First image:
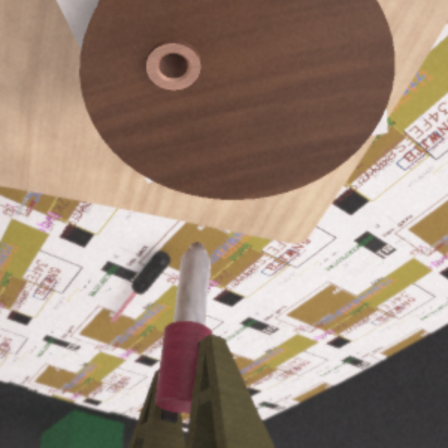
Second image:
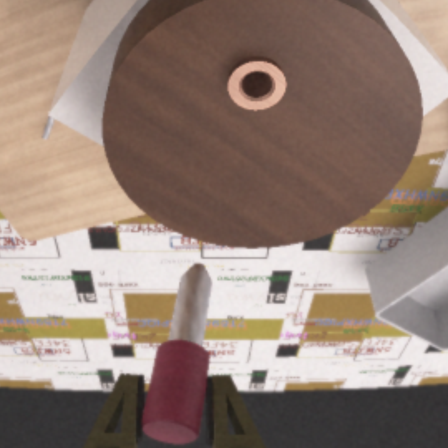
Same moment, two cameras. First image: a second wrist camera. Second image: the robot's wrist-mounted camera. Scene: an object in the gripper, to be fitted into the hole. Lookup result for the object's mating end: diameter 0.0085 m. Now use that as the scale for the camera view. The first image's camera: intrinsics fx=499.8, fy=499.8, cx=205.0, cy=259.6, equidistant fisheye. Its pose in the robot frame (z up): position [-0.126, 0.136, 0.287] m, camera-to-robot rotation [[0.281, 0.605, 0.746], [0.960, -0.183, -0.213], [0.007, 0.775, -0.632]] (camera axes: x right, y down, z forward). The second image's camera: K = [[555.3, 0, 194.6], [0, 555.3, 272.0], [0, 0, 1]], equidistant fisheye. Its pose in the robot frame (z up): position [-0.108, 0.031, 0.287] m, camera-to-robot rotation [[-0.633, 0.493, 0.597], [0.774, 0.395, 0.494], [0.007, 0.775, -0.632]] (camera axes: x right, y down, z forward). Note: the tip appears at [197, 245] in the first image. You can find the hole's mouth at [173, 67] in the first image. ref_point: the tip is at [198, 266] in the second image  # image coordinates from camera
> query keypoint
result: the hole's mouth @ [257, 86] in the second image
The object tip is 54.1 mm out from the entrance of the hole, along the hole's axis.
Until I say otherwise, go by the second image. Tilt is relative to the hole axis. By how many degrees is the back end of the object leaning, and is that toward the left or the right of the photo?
8°, toward the left.

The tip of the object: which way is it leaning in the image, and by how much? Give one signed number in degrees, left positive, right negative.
-8°

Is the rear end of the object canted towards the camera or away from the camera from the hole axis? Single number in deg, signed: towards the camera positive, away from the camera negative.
1

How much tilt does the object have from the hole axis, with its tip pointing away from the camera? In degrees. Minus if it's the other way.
1

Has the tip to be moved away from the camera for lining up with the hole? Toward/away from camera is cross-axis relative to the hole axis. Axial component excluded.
No

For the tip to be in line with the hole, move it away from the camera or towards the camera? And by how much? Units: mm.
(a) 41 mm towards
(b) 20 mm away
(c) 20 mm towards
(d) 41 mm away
c

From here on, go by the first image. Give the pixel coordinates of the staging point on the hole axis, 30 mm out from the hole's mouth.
[168, 117]

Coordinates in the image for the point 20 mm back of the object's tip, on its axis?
[191, 307]

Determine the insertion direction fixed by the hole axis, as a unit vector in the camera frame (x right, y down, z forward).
[-0.01, -0.78, 0.63]

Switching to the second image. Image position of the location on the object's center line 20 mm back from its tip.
[187, 329]

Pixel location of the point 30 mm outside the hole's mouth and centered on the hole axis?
[267, 144]

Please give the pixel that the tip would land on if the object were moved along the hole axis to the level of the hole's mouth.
[196, 142]

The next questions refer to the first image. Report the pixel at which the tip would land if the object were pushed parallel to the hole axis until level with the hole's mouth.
[198, 133]

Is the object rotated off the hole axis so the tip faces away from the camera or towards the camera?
Towards

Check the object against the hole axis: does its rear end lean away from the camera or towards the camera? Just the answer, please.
Away
